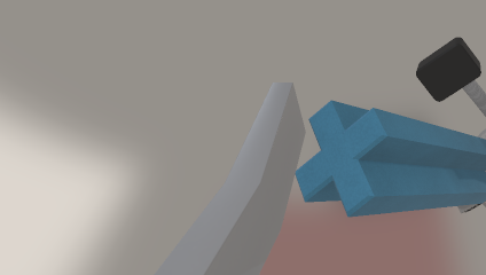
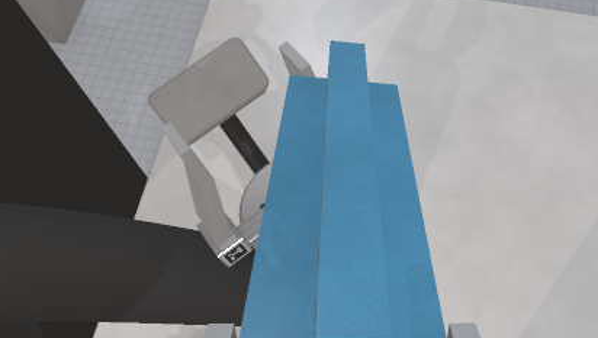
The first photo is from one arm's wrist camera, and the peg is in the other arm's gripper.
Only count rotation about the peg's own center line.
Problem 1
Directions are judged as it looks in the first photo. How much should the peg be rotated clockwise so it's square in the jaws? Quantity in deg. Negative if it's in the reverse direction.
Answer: 5

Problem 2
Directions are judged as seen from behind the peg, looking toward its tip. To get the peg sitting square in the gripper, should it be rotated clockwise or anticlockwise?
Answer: anticlockwise

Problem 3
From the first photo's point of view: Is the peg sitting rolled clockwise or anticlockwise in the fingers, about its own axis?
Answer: anticlockwise

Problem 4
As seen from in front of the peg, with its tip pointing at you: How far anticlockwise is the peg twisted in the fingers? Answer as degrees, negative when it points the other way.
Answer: 5

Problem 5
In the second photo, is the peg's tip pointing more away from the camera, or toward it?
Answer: away
